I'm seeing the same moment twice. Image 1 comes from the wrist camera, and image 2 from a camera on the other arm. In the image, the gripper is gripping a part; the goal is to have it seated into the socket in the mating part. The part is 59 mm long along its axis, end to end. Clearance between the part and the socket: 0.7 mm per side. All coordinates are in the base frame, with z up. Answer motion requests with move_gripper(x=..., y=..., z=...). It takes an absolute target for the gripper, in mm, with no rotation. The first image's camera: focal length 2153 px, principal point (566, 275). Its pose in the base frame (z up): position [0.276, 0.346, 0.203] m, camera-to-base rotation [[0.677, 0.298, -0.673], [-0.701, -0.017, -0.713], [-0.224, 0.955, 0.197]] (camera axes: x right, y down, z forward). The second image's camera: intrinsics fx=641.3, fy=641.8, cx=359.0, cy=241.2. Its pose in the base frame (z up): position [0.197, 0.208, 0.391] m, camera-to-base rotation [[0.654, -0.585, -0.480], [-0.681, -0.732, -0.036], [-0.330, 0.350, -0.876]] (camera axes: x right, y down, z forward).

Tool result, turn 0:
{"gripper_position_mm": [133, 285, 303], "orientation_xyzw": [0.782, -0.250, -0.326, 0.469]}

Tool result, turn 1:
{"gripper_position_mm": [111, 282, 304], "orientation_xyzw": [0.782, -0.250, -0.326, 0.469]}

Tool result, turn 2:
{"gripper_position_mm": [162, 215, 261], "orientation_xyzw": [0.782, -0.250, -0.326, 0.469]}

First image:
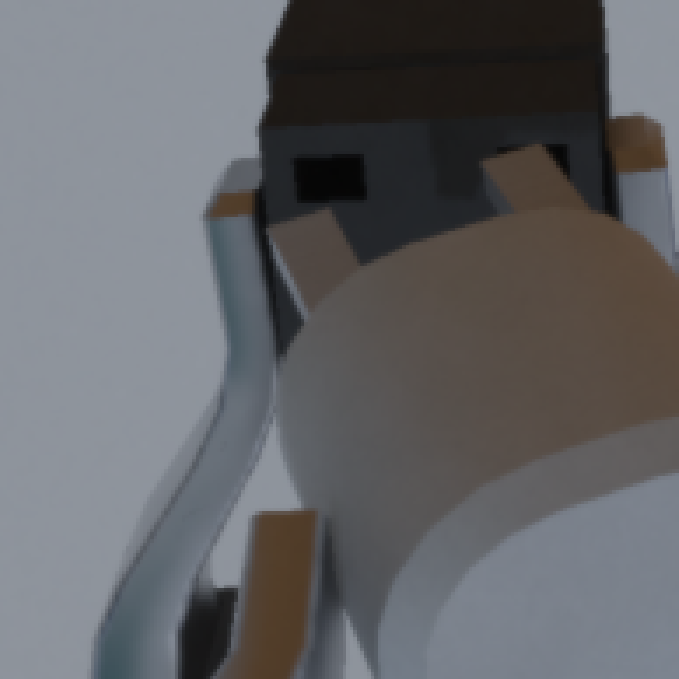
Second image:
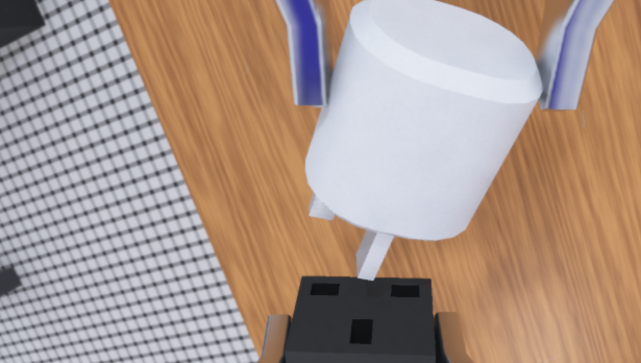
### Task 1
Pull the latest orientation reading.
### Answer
[0.782, -0.250, -0.326, 0.469]

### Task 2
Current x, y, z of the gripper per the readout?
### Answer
[162, 215, 261]
